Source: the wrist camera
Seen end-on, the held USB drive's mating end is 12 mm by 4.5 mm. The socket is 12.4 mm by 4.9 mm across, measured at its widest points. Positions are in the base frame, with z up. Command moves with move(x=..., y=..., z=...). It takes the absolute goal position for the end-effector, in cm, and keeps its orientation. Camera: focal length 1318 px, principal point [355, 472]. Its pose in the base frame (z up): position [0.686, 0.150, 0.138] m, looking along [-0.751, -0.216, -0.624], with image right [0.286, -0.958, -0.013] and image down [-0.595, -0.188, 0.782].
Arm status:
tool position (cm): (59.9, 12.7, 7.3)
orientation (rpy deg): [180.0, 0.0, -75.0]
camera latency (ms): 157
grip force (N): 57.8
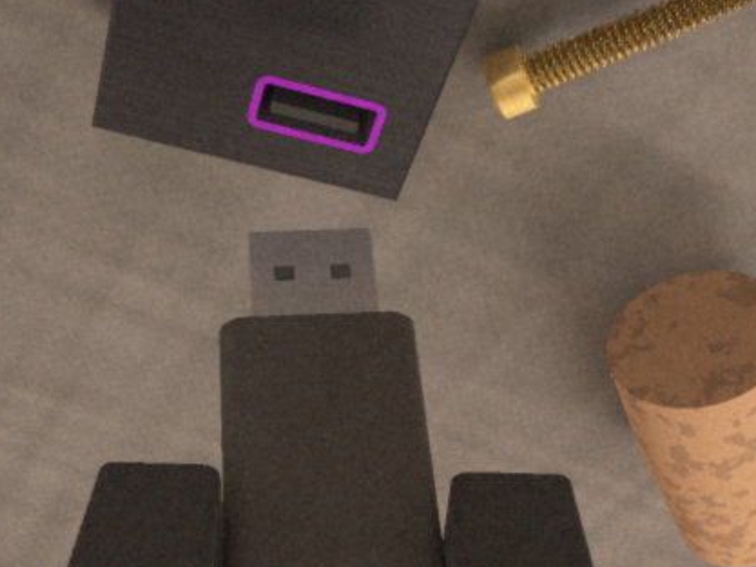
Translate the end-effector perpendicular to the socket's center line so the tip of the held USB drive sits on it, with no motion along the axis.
move(x=60.0, y=12.7, z=7.3)

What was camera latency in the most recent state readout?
157 ms
